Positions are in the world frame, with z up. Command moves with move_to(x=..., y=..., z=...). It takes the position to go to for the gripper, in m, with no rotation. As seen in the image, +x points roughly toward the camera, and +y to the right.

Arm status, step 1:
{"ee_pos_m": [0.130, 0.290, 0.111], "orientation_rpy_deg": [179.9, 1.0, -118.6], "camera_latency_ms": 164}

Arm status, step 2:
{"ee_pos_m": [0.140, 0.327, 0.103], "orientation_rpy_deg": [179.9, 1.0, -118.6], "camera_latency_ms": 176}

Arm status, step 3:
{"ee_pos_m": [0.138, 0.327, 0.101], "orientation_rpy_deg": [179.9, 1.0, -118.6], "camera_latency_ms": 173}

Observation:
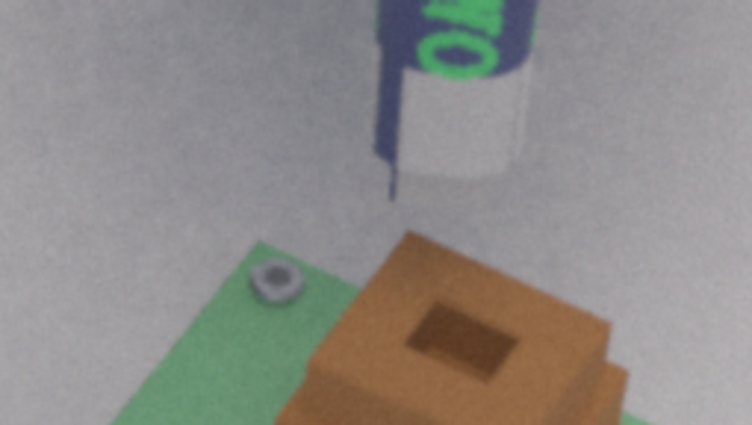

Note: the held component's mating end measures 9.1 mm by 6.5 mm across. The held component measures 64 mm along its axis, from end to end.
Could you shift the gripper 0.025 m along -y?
move_to(x=0.138, y=0.302, z=0.101)
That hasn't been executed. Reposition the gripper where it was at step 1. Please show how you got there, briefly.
Now at [0.138, 0.327, 0.101]
Move by [-0.008, -0.037, 0.010]
x: 0.138 - 0.008 = 0.130
y: 0.327 - 0.037 = 0.290
z: 0.101 + 0.010 = 0.111
Final answer: move_to(x=0.130, y=0.290, z=0.111)
